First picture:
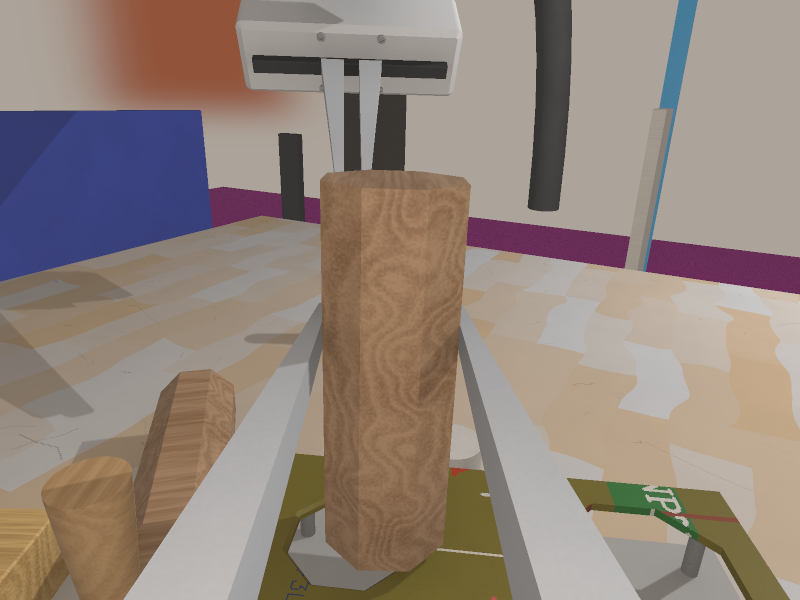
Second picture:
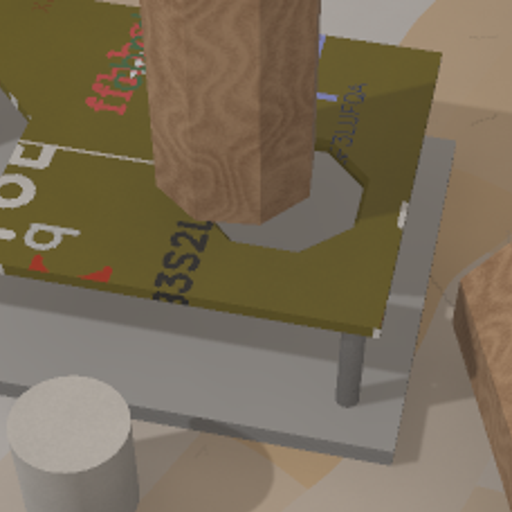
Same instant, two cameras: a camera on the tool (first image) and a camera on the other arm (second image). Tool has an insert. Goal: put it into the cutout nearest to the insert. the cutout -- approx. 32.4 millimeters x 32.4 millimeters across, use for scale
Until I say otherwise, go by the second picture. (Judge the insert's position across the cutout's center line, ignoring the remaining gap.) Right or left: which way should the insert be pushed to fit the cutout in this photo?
It should be pushed to the right.
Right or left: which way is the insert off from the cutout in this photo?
It's off to the left.
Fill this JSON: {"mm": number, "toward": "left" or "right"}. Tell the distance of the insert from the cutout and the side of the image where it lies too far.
{"mm": 9, "toward": "left"}
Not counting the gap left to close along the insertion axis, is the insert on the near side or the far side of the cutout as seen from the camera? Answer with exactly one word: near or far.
far
